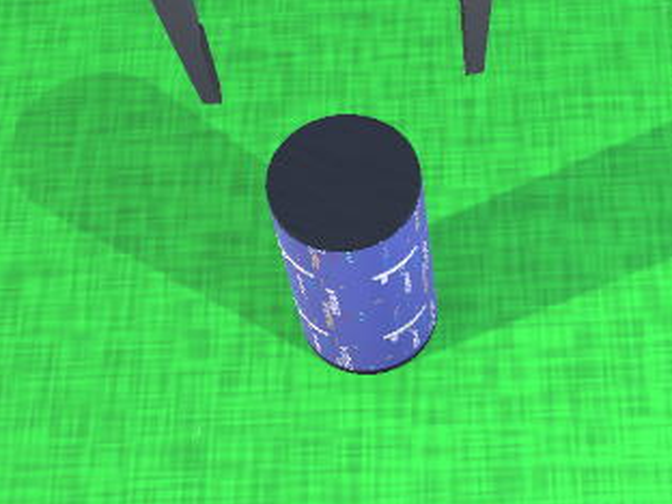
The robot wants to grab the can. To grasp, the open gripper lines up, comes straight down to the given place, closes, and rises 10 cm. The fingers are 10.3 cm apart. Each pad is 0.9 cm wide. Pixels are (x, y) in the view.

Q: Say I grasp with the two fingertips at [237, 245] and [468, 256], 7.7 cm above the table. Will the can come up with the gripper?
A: Yes.
